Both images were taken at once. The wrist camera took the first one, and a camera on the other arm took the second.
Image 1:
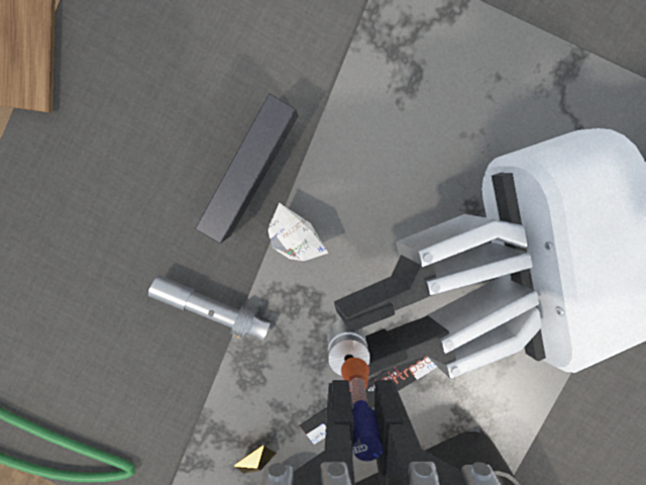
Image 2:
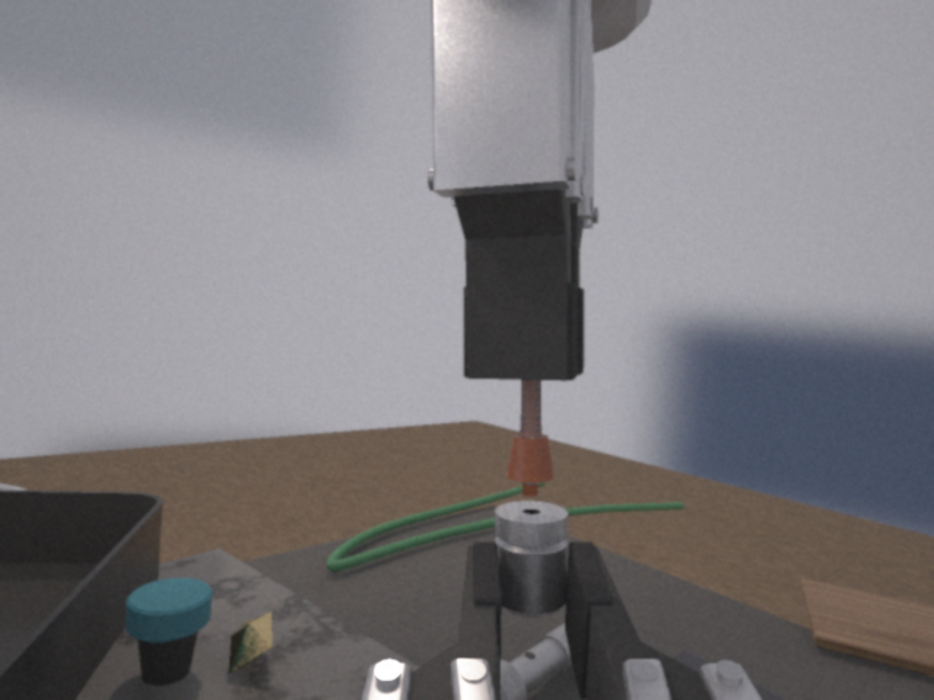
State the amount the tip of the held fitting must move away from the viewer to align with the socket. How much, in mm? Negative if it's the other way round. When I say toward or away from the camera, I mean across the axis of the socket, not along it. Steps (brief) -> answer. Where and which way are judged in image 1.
Image 1: leading end at (353, 364), socket at (349, 358)
Image 2: leading end at (530, 494), socket at (531, 511)
Let g be the gap along the axis, d the offset away from image 1's camera, and s the offset to the right in image 1
s ≈ 1.6 mm
In image 1 it looks 2.6 mm out along the axis: 0.5 g + 0.87 d - 0.01 s = 2.6
In image 2 it looks 4.1 mm out along the axis: 0.95 g + 0.01 d - 0.3 s = 4.1
Solving: g = 4.8 mm, d = 0.2 mm
=> -0.2
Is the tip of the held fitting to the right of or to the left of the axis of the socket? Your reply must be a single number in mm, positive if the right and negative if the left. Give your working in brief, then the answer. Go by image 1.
Leading end at (353, 364), socket at (349, 358)
Gap along the axis ≈ 4.8 mm
Pushed straight in, it lands at (352, 358)
Its miss has a component of 3.7 px to the right
Scale that way ≈ 2.25 px/mm
Offset = 3.7 / 2.25 = 1.6 mm
=> 1.6
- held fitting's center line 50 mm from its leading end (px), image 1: (367, 448)
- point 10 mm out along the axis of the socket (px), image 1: (350, 371)
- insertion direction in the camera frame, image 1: [-0.01, -0.25, 0.97]
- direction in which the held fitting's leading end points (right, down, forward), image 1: [-0.01, -0.25, 0.97]
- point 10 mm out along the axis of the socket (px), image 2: (531, 472)
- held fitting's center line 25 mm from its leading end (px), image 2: (531, 395)
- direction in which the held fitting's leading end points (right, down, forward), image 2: [-0.01, 1.00, 0.04]
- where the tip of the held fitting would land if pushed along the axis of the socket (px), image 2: (530, 513)
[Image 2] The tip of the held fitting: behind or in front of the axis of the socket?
in front
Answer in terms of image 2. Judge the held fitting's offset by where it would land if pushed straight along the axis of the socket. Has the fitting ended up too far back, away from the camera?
No
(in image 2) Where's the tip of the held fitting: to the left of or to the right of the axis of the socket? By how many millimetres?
left, 0.3 mm
